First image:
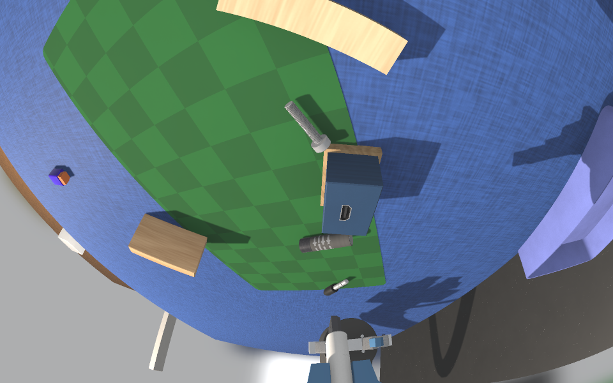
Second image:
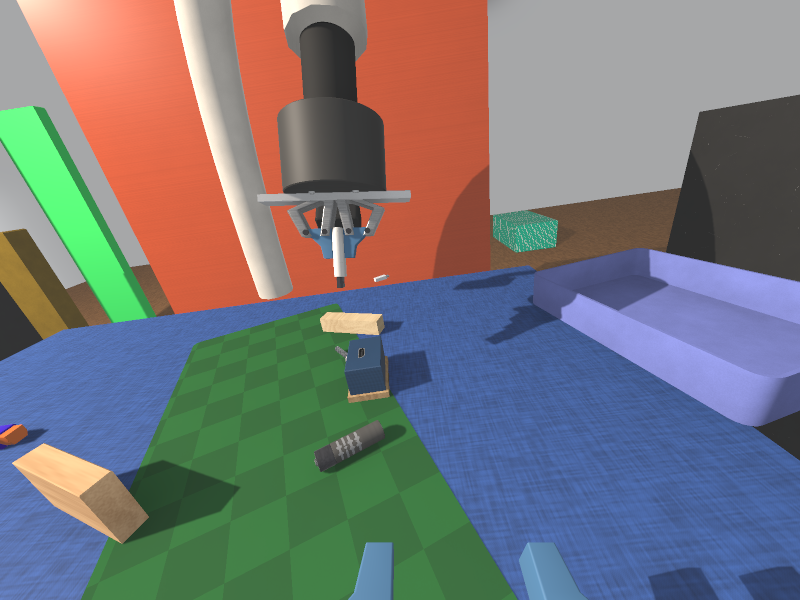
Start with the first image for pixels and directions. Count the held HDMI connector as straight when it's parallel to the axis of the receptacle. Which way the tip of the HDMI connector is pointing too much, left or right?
It points too much to the left.
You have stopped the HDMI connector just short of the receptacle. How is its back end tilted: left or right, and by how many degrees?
Right, 8°
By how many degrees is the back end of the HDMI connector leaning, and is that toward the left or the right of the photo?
8°, toward the right.
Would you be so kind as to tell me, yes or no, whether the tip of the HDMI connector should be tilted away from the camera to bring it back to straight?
No
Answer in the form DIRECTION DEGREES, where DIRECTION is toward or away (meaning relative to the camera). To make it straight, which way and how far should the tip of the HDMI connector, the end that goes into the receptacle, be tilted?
toward 17
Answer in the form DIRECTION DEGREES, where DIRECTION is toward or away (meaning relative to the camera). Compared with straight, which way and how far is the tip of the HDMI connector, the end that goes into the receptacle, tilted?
away 17
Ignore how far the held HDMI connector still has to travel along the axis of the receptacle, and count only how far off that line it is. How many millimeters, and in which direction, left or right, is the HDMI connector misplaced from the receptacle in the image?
4.4 mm, left
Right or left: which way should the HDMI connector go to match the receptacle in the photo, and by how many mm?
Right, 4.4 mm
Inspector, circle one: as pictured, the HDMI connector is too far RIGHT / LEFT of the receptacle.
Left
